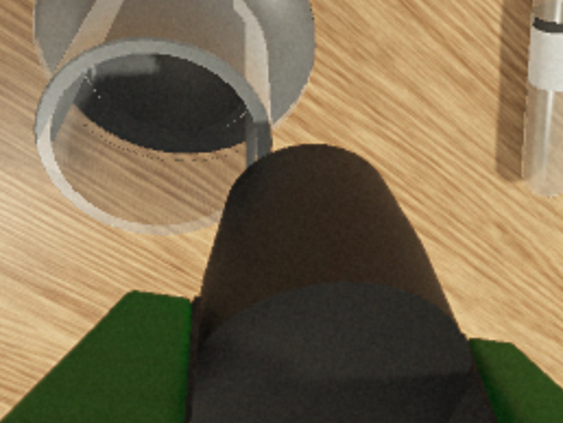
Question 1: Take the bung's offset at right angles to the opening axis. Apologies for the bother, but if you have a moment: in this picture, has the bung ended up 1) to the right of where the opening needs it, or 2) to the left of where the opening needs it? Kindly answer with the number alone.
1
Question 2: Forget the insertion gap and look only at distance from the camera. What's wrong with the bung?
Too far from the camera.
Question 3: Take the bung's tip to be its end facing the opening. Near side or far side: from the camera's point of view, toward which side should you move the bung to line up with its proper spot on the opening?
Near side
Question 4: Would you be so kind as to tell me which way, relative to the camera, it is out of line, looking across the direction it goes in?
Away from the camera
